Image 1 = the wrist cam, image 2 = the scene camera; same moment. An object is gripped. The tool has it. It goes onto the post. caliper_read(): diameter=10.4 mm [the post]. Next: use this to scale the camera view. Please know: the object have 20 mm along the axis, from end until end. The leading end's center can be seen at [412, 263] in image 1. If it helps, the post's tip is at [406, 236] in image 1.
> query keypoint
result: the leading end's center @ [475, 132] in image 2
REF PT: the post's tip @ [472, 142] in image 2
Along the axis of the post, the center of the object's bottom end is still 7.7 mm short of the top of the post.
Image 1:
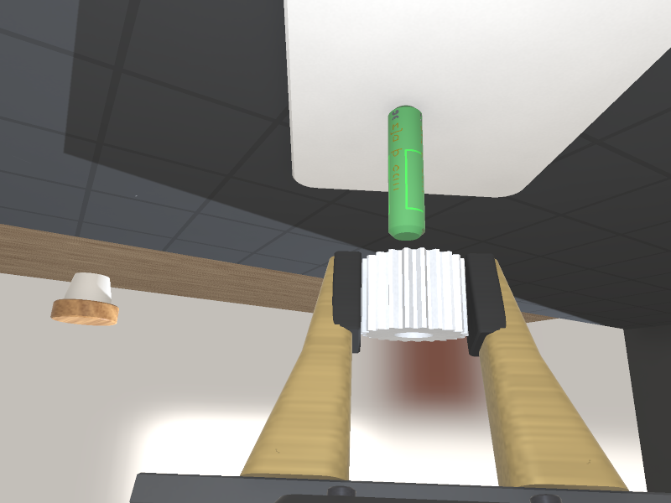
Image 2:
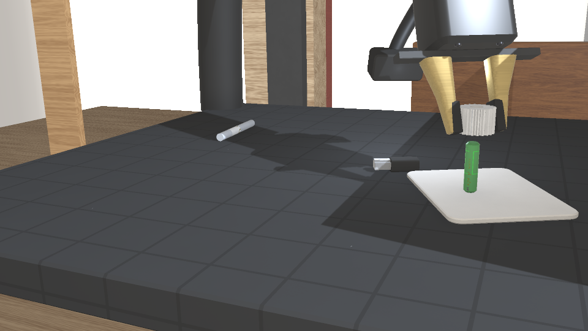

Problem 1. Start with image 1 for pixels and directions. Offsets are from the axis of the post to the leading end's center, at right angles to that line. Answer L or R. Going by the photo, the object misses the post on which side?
R
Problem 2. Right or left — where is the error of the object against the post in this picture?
Right
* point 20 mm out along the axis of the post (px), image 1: [407, 306]
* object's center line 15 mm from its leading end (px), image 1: [413, 316]
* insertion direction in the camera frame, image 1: [0.03, -0.95, 0.30]
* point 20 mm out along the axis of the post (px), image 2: [474, 116]
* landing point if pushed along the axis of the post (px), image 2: [474, 141]
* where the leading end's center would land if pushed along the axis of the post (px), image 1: [411, 236]
